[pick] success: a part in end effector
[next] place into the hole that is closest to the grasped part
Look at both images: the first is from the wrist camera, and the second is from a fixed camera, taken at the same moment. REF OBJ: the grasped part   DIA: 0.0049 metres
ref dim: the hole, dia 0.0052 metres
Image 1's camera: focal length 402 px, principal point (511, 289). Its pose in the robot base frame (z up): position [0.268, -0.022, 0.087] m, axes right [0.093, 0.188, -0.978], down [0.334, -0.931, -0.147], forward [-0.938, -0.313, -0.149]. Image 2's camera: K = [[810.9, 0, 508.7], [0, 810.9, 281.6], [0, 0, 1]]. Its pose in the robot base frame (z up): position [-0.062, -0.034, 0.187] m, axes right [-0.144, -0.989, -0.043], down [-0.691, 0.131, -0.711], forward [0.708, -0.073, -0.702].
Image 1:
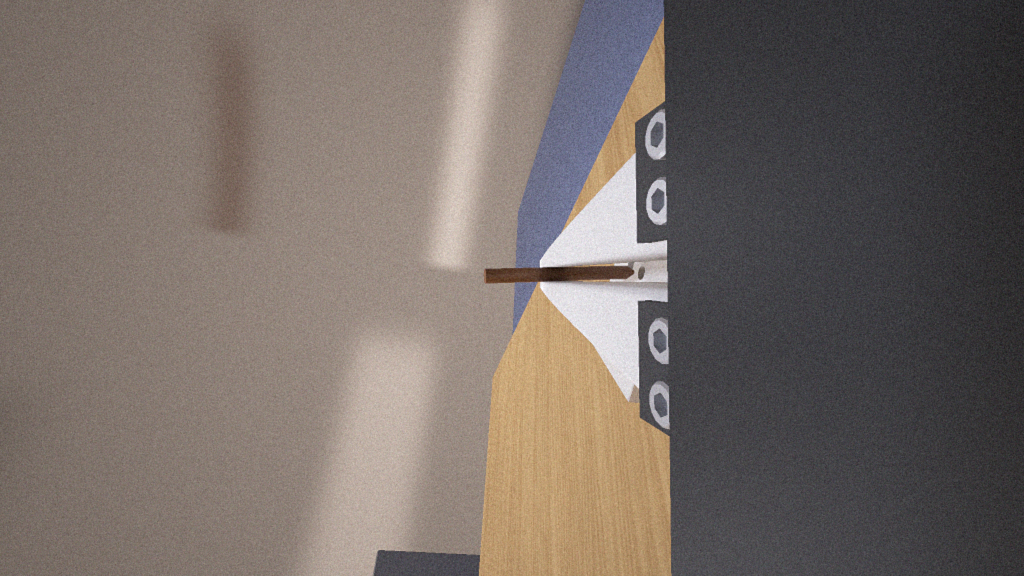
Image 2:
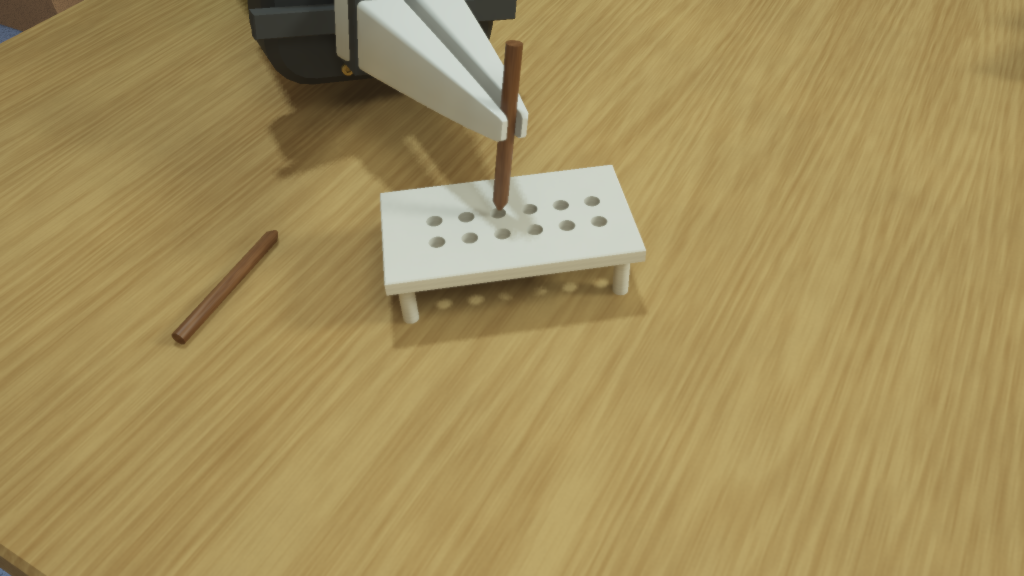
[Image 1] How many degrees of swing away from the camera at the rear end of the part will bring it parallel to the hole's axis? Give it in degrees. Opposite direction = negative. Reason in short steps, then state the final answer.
If it were straight, the part would be seen about 65° from end-on
It's seen about 60° from end-on
Its rear end leans 65 - 60 = 5° nearer to the camera, so its tip points further from the camera
Answer: +5
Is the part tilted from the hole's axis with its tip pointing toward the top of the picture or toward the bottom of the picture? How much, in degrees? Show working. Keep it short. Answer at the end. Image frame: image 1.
Tip at (633, 272)
50 mm back along its center line: (495, 275)
If it were straight, that would be at (495, 249)
The difference has a component of 25.6 px toward the bottom of the picture
At about 3.0 px/mm, that's 25.6 / 3.0 = 8.5 mm
Its rear end leans asin(8.5 / 50) = 10° that way, so its tip points toward the top of the picture
Answer: Up, 10 deg
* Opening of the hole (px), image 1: (641, 272)
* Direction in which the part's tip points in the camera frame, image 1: [0.97, -0.03, 0.22]
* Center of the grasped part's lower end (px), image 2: (499, 209)
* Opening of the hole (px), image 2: (497, 213)
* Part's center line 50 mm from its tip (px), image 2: (513, 55)
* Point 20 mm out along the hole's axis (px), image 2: (494, 161)
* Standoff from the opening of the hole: 2.5 mm
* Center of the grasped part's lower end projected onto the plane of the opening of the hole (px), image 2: (500, 215)
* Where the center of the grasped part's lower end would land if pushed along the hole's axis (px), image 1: (639, 273)
